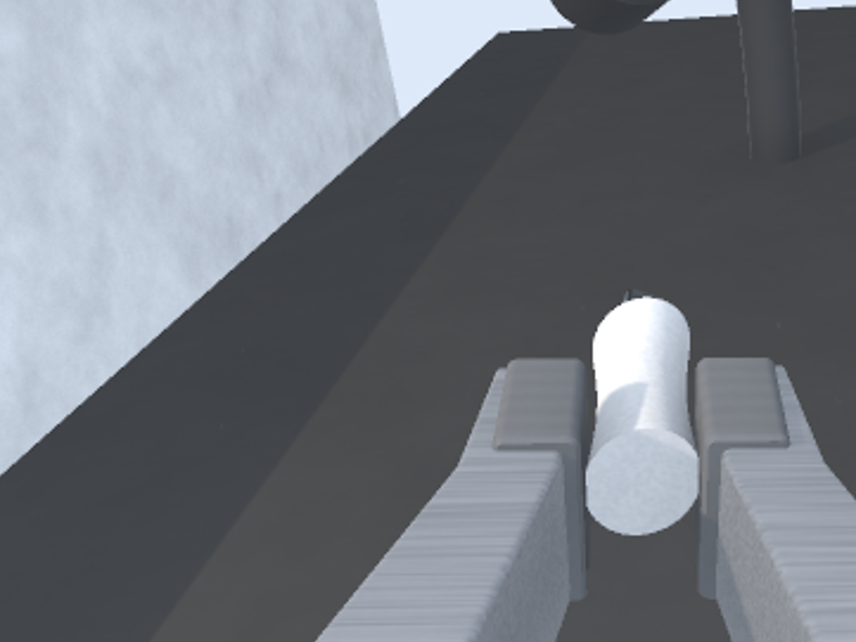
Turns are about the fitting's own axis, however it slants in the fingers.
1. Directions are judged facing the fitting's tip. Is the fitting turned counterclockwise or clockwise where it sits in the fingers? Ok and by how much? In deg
19 degrees counterclockwise
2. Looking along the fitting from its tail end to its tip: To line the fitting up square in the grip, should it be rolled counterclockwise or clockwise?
counterclockwise
